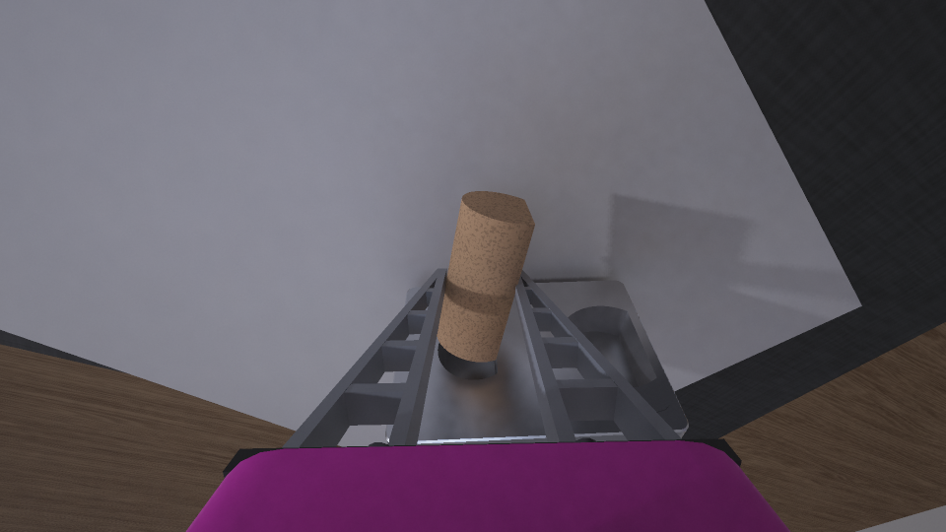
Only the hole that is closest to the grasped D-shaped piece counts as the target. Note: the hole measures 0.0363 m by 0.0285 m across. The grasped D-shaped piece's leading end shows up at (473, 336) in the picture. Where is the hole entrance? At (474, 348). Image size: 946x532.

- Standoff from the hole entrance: 6.4 mm
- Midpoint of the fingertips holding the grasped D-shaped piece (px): (478, 273)

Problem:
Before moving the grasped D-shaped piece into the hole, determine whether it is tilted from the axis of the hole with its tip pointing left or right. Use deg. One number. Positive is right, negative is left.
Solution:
-12.9

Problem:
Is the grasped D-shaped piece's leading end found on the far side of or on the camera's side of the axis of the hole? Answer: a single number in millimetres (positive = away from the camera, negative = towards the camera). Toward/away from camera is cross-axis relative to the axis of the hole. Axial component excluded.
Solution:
2.1

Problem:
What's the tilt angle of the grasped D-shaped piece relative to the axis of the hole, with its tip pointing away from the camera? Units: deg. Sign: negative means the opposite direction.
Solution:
-12.1

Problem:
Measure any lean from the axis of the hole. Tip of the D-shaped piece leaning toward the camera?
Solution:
Yes
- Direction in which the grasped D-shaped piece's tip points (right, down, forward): [-0.20, 0.87, 0.46]
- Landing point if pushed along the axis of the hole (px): (473, 344)
